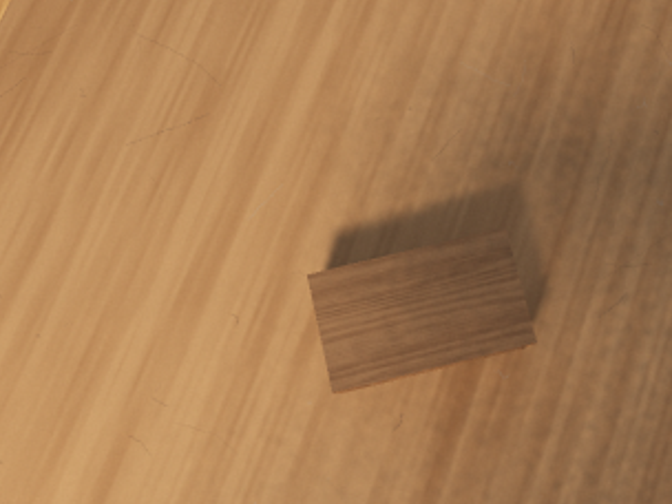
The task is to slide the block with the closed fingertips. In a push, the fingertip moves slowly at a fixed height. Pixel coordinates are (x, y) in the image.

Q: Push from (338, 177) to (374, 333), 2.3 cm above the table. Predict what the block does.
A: It slides, and turns counterclockwise by about 50° (seen from above).
